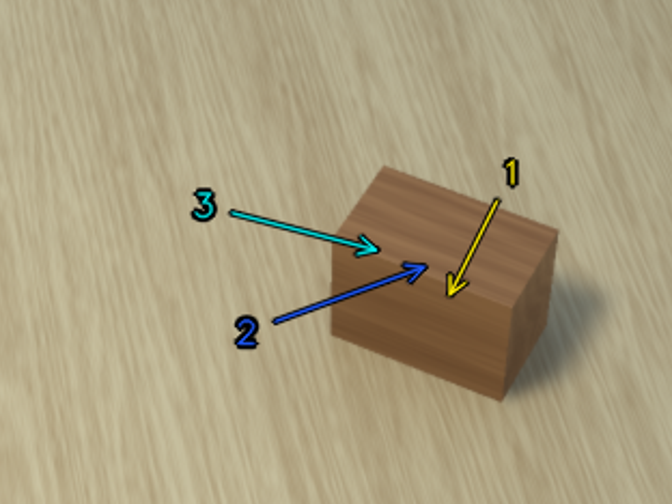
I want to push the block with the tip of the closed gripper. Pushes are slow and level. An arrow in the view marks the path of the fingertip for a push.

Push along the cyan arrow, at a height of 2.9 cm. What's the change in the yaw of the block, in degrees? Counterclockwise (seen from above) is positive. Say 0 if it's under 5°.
0
